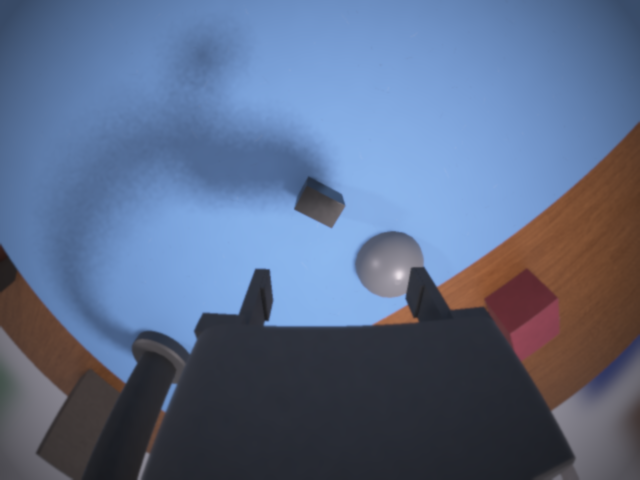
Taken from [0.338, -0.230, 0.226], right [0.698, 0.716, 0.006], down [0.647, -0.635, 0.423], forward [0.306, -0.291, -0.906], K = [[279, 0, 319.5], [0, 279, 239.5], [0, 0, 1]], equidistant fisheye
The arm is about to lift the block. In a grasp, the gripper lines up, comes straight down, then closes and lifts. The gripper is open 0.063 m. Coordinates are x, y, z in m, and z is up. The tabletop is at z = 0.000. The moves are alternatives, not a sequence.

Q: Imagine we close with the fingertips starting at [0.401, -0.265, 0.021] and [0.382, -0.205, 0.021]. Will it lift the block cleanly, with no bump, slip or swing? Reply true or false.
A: false

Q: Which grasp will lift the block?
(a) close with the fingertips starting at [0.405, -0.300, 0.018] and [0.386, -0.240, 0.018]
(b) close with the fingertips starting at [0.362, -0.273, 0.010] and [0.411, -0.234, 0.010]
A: (a)

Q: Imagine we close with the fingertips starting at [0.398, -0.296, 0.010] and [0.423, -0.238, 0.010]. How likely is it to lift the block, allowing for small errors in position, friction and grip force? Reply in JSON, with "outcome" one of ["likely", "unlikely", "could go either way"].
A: {"outcome": "unlikely"}

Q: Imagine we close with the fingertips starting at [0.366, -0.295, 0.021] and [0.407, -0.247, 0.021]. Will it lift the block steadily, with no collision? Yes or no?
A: Yes

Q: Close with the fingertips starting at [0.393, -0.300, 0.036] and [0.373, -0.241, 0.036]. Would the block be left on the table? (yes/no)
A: yes

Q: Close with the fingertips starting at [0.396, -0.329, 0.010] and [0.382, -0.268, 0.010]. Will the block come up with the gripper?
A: No

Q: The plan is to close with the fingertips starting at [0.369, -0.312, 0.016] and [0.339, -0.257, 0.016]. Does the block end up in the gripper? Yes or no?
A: No
